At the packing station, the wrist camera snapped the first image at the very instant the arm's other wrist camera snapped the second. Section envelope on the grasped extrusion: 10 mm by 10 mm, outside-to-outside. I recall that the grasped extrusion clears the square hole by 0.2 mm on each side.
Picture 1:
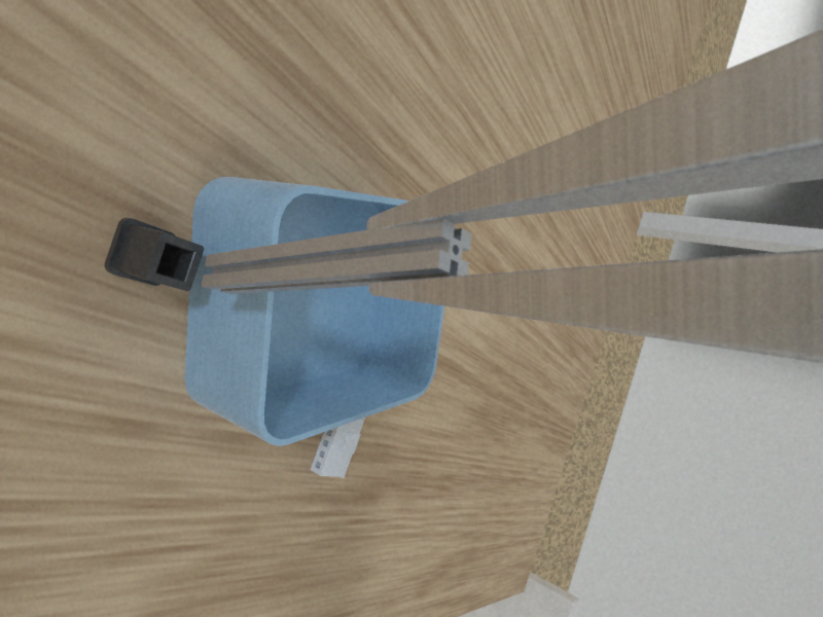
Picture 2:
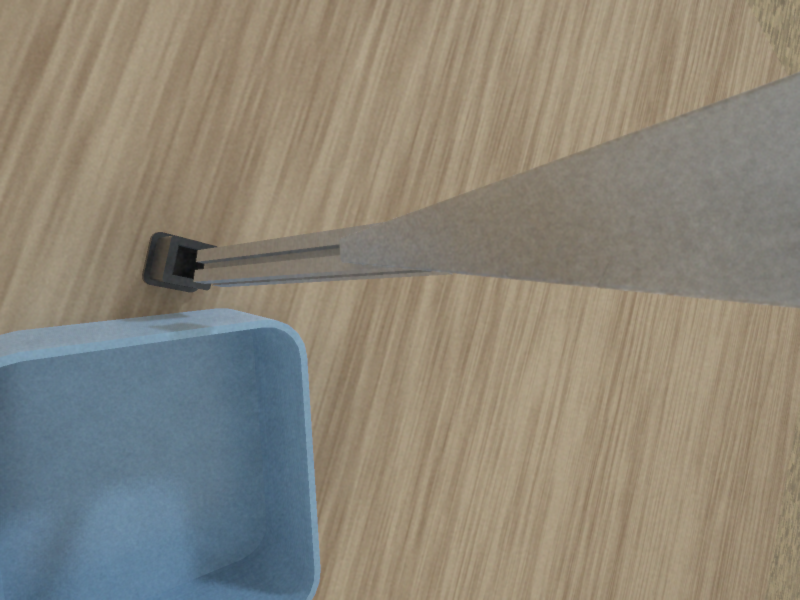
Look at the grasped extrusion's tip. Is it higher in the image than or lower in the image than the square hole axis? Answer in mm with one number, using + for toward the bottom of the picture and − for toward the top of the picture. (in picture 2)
1.4
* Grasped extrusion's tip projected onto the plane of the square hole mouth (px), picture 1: (180, 263)

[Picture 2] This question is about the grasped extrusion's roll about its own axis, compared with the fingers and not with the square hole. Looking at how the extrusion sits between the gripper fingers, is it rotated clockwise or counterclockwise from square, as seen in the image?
Clockwise

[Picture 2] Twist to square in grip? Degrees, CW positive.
-13°
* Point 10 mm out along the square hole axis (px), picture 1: (192, 267)
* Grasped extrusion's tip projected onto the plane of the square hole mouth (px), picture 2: (190, 267)
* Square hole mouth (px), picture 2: (191, 263)
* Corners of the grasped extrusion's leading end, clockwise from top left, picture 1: (207, 254), (236, 263), (230, 294), (201, 286)
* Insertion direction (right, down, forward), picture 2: [-0.60, -0.07, 0.80]
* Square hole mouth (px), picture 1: (176, 262)

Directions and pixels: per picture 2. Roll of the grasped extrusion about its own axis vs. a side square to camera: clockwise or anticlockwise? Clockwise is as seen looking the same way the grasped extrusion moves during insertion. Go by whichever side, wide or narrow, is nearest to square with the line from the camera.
Clockwise
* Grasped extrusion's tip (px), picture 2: (210, 269)
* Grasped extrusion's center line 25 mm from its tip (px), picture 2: (256, 264)
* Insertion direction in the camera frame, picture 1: [-0.79, -0.21, 0.57]
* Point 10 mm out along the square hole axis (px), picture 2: (199, 264)
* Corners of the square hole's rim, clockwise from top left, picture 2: (179, 245), (209, 252), (203, 281), (172, 274)

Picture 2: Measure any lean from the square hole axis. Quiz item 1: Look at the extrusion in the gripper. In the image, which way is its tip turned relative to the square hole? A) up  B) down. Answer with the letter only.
B

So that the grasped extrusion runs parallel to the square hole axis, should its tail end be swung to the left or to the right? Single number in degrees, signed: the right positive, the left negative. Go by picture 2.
-13

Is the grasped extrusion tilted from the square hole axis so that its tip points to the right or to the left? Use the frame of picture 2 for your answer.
Left
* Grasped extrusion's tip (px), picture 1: (219, 274)

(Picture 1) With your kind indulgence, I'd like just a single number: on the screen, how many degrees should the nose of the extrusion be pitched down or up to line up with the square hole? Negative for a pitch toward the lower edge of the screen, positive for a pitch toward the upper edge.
+12°

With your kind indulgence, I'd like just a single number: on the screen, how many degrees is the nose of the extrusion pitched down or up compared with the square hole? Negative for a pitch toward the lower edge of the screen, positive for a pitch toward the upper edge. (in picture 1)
-12°

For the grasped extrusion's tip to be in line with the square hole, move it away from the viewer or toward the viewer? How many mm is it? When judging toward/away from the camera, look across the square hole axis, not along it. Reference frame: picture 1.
Toward, 1.4 mm

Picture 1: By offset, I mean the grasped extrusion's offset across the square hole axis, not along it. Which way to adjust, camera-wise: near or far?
Near.
